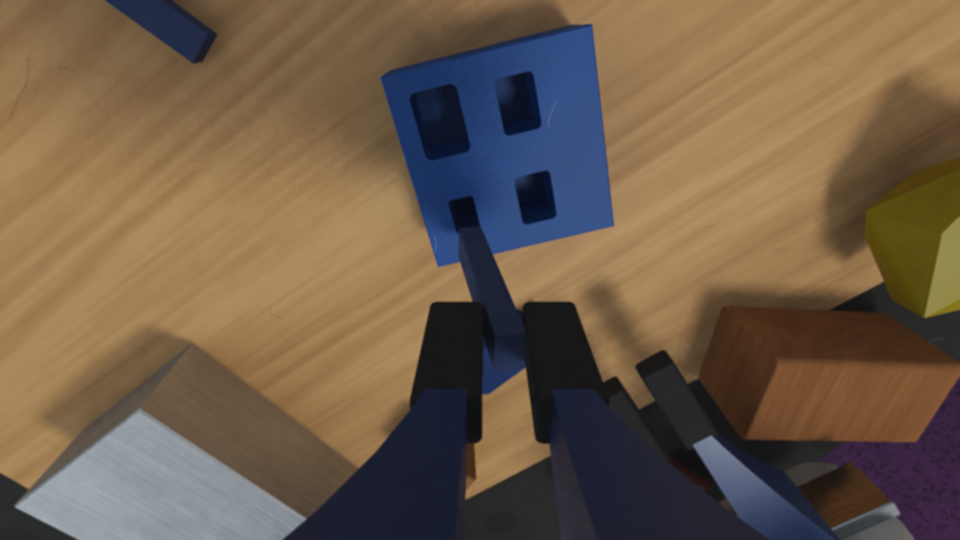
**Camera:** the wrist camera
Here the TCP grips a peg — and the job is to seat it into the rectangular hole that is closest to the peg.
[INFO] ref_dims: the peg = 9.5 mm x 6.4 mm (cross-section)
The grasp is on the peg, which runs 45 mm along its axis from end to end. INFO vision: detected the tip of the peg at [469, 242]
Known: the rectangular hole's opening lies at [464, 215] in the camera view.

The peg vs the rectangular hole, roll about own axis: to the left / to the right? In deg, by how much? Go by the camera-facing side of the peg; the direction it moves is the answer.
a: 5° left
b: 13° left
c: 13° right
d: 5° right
c
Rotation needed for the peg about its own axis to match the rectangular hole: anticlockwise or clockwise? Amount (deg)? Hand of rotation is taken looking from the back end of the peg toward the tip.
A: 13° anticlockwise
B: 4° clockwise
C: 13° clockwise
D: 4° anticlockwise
A
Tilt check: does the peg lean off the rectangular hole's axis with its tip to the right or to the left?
Left
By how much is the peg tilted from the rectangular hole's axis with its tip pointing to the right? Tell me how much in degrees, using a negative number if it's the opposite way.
-8
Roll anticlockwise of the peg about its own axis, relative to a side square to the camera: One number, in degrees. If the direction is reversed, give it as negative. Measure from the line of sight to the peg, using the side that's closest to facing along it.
-17
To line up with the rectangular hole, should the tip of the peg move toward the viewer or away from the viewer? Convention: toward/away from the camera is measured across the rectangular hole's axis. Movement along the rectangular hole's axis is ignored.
Toward
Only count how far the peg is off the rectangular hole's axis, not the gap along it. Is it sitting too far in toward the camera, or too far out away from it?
Too far out away from it
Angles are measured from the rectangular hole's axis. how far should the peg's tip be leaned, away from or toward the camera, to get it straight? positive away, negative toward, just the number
+7°
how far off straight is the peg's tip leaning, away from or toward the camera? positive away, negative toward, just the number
-7°
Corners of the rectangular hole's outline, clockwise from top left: [447, 201], [472, 195], [481, 228], [456, 234]
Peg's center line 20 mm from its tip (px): [484, 283]
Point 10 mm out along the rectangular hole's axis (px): [465, 227]
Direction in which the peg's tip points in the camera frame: [-0.20, -0.53, 0.82]
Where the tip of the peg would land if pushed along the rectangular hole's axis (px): [468, 226]
